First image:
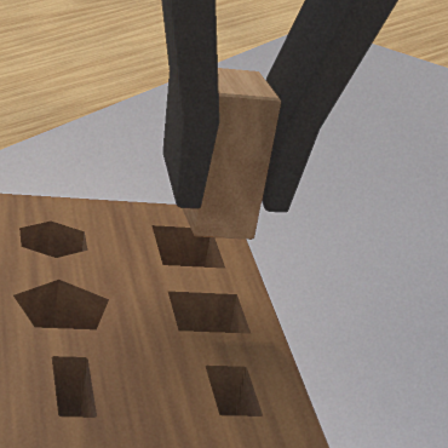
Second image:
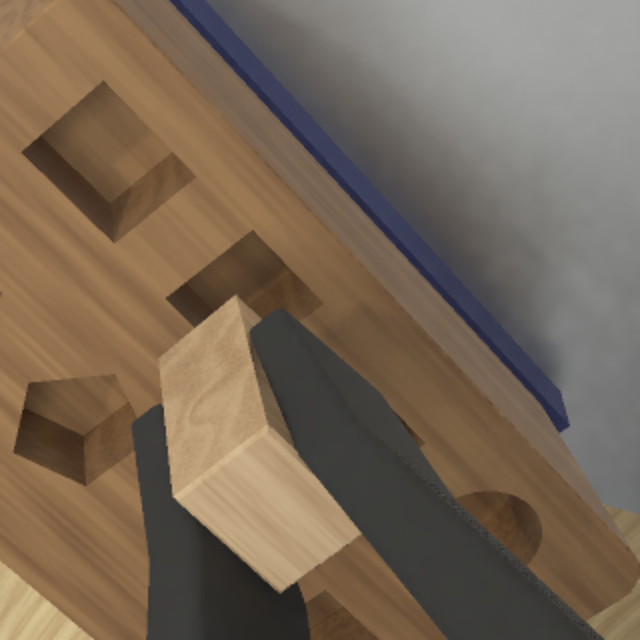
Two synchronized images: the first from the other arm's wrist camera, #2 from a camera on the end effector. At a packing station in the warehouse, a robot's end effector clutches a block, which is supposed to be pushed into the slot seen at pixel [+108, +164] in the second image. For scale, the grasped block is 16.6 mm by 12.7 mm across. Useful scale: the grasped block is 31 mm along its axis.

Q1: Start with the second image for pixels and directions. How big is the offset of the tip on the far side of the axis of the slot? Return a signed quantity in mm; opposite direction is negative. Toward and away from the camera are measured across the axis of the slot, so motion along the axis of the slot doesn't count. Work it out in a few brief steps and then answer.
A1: The second image: tip at (241, 368), slot at (108, 164)
The first image: tip at (215, 221), slot at (187, 246)
Let g be the gap along the axis, d the offset away from the second image's camera, and s the offset to the right in the second image
s ≈ 11.5 mm
In the second image it looks 27.1 mm out along the axis: 0.39 g + 0.92 d - 0.08 s = 27.1
In the first image it looks 6.1 mm out along the axis: 0.88 g - 0.46 d - 0.14 s = 6.1
Solving: g = 20.2 mm, d = 21.9 mm
Answer: 21.9
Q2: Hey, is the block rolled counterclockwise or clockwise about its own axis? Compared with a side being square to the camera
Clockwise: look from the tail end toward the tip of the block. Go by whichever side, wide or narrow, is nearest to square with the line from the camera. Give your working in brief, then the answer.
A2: Across its tip, its midline runs from (206, 396) to (277, 339)
Square to the camera, that would run from (194, 377) to (288, 358)
So it's rolled about 30° counterclockwise
Answer: Counterclockwise
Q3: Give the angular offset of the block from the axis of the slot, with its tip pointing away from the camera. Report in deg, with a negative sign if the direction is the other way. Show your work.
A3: Tip at (241, 368)
30 mm back along its center line: (273, 509)
If it were straight, that would be at (281, 521)
The difference has a component of 13.1 px closer to the camera
At about 7.74 px/mm, that's 13.1 / 7.74 = 1.7 mm
Its tail end leans asin(1.7 / 30) = 3° that way, so its tip points farther from the camera
Answer: 3
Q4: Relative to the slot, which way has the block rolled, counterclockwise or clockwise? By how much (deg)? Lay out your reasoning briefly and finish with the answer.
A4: Across its tip, its midline runs from (206, 396) to (277, 339)
Matched to the slot, that would run from (205, 395) to (278, 340)
So it's rolled about 2° counterclockwise
Answer: 2 deg counterclockwise
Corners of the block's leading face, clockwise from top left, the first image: (180, 204), (233, 207), (251, 239), (195, 236)
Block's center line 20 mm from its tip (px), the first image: (231, 132)
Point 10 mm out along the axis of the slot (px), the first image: (194, 208)
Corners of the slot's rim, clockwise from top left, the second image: (20, 152), (103, 80), (196, 176), (114, 244)
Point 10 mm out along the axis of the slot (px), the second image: (112, 195)
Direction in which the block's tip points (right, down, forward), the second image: [0.07, -0.39, 0.92]
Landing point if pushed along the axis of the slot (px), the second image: (221, 291)
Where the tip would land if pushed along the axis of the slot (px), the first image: (200, 303)
